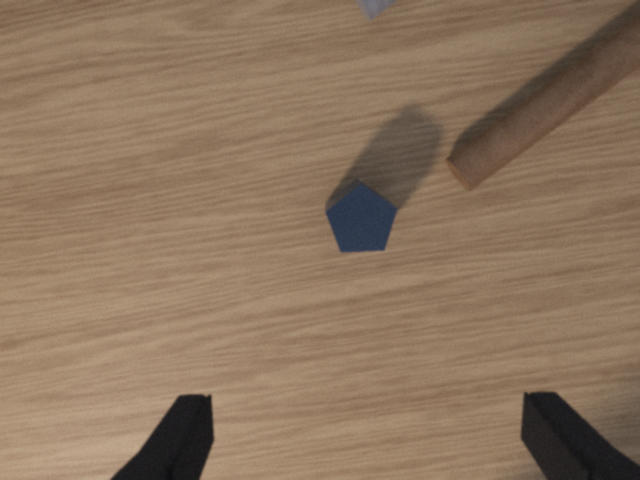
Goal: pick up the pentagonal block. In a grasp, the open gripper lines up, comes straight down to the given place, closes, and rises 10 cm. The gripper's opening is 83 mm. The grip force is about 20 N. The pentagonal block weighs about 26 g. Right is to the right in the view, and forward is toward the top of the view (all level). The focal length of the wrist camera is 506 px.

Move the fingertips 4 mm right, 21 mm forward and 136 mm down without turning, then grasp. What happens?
It's held firmly, and lifts cleanly.
